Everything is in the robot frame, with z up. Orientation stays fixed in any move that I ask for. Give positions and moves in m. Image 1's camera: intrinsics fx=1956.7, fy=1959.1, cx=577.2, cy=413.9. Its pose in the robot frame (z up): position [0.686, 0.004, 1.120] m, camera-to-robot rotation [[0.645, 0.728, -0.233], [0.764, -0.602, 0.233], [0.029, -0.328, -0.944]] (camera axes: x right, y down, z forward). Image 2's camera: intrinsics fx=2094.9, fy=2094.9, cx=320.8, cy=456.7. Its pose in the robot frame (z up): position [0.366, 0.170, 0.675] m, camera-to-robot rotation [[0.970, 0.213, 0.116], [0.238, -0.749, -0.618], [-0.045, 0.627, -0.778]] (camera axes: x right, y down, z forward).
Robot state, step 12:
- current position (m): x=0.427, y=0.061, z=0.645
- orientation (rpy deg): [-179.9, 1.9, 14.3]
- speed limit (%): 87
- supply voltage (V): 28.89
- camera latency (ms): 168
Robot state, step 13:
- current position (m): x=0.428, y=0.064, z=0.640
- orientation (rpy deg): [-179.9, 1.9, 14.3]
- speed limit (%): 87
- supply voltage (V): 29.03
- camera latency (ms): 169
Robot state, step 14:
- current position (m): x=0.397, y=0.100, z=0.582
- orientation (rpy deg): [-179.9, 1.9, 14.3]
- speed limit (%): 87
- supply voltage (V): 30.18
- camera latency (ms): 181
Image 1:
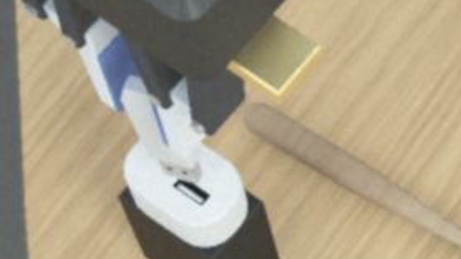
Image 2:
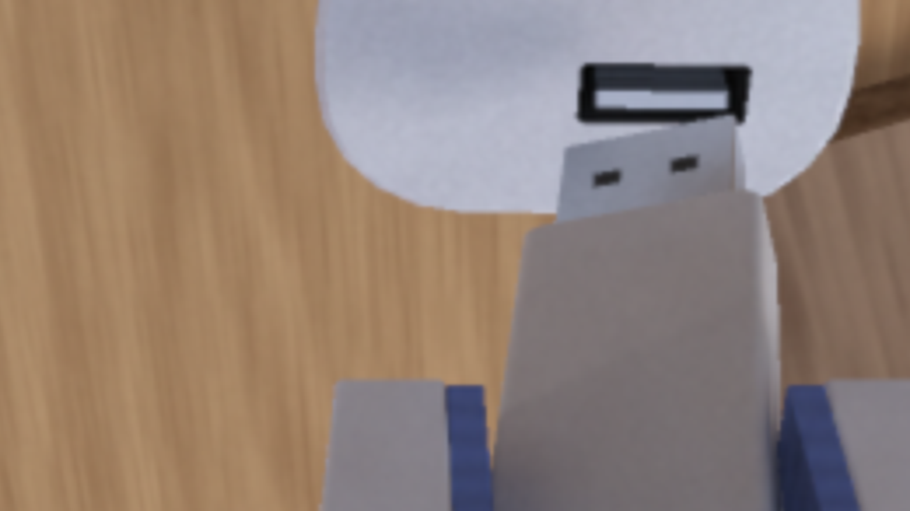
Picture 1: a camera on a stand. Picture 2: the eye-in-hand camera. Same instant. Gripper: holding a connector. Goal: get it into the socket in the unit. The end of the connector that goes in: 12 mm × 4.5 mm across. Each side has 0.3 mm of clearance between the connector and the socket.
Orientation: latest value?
[-179.9, 1.9, 14.3]
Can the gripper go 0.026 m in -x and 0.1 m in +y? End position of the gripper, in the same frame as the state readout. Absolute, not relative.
x=0.371, y=0.200, z=0.582
